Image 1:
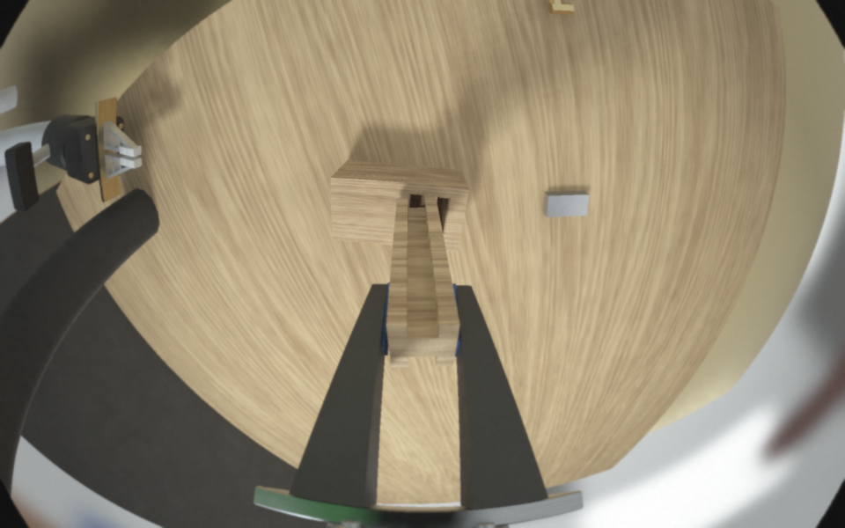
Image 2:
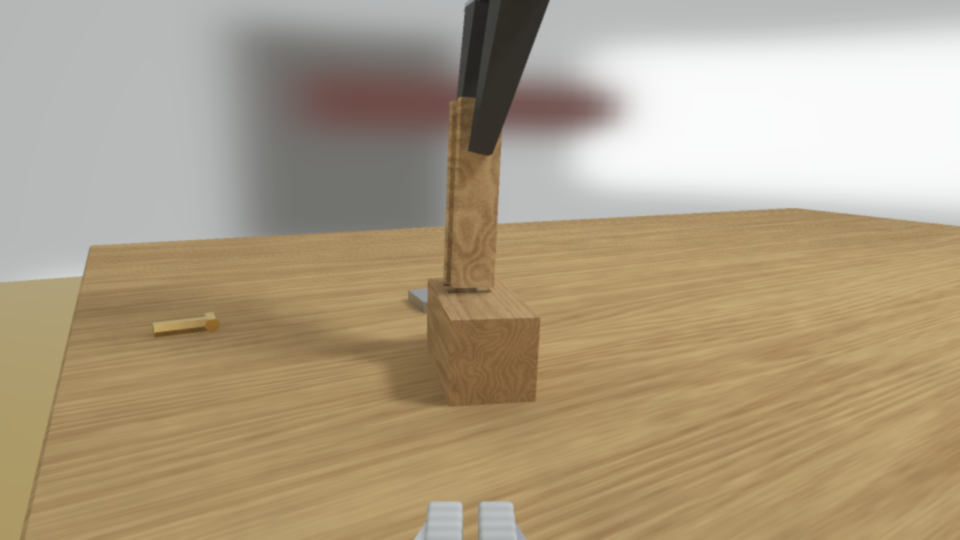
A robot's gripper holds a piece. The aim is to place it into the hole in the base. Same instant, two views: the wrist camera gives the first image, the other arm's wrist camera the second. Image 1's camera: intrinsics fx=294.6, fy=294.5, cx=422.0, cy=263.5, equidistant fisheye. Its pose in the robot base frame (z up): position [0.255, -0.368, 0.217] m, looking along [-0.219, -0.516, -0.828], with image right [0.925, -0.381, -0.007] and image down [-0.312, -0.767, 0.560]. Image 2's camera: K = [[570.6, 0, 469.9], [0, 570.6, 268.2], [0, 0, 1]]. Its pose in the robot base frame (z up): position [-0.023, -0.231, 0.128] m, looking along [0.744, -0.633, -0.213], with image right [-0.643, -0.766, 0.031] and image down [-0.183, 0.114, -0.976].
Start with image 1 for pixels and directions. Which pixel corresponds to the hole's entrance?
(427, 214)
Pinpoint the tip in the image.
(416, 215)
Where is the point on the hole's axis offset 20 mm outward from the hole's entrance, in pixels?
(427, 228)
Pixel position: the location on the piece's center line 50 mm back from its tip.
(418, 261)
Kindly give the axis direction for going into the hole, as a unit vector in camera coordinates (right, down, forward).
[0.01, -0.56, 0.83]
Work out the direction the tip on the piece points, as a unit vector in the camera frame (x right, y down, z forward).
[-0.04, -0.58, 0.81]
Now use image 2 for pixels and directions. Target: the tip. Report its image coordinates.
(468, 283)
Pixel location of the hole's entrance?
(465, 287)
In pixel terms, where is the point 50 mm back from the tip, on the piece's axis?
(471, 196)
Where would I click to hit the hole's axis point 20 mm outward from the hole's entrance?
(466, 253)
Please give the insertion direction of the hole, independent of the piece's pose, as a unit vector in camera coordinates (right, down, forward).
[-0.03, 0.98, 0.21]
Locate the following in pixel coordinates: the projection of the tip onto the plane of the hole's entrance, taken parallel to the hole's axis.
(467, 290)
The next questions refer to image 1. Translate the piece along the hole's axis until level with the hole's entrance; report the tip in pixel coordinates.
(416, 212)
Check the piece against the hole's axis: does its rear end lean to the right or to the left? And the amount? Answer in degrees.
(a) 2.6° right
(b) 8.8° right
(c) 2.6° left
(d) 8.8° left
a
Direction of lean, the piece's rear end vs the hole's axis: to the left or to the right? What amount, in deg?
right, 2.6°
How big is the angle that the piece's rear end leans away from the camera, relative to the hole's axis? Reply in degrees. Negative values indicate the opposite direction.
1.6
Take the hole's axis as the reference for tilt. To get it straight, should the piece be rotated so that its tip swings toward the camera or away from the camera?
Away from the camera
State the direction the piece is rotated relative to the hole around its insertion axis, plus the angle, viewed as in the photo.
counterclockwise, 5.4°
